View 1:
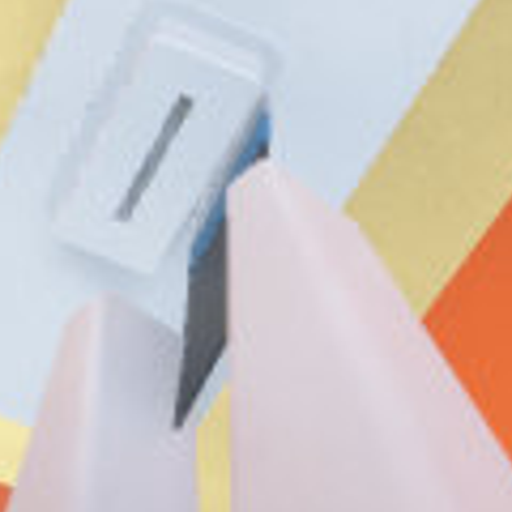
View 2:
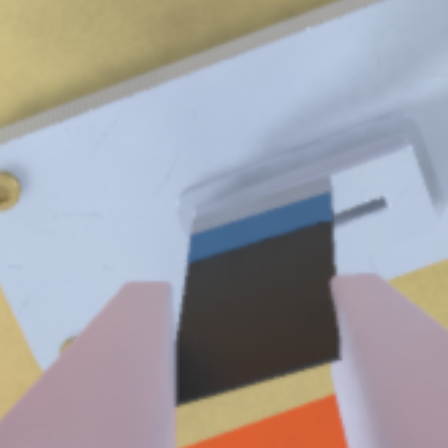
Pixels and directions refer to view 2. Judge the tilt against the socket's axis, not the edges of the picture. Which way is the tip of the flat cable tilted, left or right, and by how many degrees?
Right, 8 degrees

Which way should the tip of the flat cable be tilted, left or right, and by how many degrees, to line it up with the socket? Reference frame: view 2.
Left, 8 degrees

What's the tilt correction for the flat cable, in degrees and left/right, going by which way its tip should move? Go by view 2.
8° left

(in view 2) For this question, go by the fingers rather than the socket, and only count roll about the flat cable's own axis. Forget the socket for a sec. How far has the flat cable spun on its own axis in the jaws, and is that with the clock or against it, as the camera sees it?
20 degrees against the clock

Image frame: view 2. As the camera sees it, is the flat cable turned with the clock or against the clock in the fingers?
against

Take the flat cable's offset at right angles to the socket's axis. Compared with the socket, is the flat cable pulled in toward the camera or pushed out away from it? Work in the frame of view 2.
Pulled in

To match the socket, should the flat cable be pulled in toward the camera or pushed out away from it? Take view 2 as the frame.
Pushed out

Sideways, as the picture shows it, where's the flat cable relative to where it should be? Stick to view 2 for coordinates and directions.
Too far left

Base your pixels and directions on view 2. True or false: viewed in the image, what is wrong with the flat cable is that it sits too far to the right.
False
